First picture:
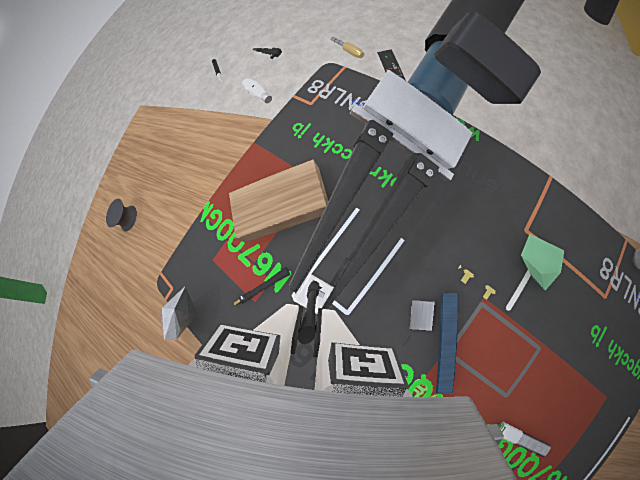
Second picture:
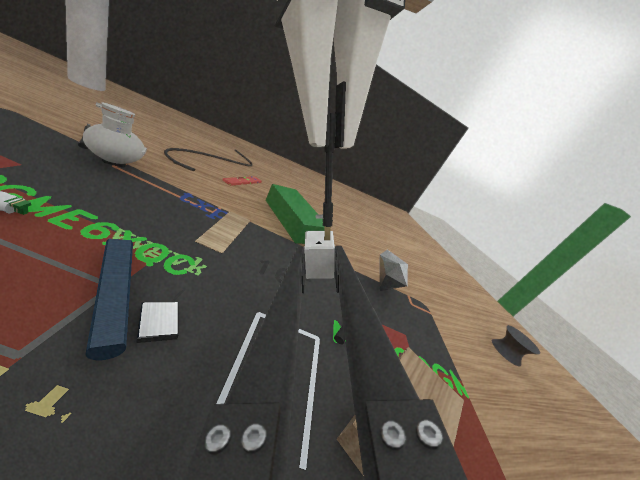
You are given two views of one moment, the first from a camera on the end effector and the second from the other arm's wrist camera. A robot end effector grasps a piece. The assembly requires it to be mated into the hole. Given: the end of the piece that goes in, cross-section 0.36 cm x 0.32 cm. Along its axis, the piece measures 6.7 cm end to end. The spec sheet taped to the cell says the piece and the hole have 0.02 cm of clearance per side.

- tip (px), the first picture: [314, 282]
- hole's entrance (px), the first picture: [319, 287]
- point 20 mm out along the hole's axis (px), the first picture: [324, 292]
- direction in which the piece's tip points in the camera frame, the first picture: [0.03, -0.19, 0.98]
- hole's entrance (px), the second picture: [318, 242]
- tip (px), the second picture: [327, 239]
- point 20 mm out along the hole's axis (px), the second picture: [318, 212]
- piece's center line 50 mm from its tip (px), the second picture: [329, 149]
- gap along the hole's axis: 3.2 mm
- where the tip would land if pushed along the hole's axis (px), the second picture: [327, 244]
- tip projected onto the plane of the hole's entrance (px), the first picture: [313, 281]

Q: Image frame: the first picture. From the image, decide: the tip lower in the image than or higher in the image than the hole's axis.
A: higher

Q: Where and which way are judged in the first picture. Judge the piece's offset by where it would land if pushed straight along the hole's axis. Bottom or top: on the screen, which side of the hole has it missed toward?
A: top

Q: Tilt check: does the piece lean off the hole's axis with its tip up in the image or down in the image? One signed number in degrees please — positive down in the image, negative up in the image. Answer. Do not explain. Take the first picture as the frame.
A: -13.4

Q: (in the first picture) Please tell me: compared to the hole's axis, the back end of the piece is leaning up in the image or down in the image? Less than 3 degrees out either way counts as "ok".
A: down

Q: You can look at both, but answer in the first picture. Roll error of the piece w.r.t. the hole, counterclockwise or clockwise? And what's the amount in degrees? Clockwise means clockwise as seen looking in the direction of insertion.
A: Hard to tell from this view: probably between 7.0 degrees clockwise and 34.0 degrees counterclockwise. A closer look or another angle would help.
